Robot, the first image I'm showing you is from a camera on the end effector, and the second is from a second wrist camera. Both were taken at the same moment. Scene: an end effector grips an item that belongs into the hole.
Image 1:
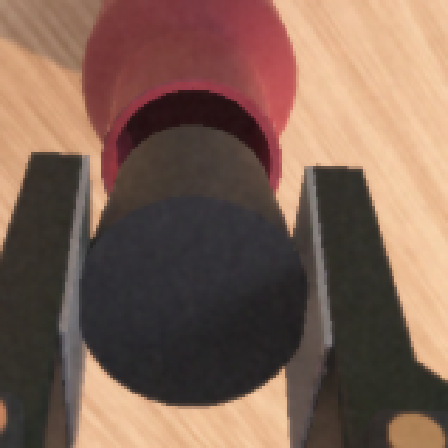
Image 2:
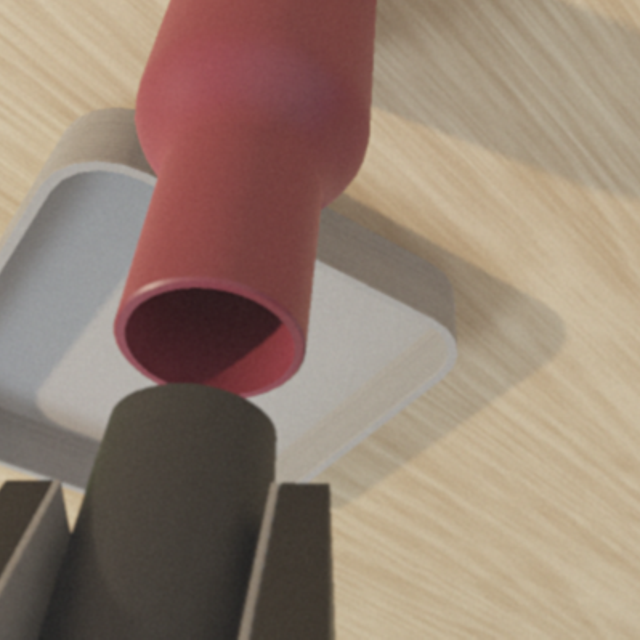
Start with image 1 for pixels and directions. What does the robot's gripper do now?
It's lined up and straight, so push it straight in.
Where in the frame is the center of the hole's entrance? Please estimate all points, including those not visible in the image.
[191, 168]
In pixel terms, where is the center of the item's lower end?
[191, 203]
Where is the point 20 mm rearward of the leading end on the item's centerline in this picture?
[192, 262]
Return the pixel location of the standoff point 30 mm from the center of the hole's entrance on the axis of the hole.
[194, 253]
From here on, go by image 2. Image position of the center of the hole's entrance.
[210, 344]
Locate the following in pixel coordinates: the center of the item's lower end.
[193, 431]
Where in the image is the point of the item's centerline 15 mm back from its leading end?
[173, 545]
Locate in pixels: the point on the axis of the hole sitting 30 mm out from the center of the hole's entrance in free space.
[168, 551]
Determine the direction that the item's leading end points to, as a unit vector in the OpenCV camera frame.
[0.01, -0.73, 0.69]
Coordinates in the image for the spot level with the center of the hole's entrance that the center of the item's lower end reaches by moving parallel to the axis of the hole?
[211, 345]
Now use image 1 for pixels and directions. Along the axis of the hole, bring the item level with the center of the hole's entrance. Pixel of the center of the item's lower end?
[190, 168]
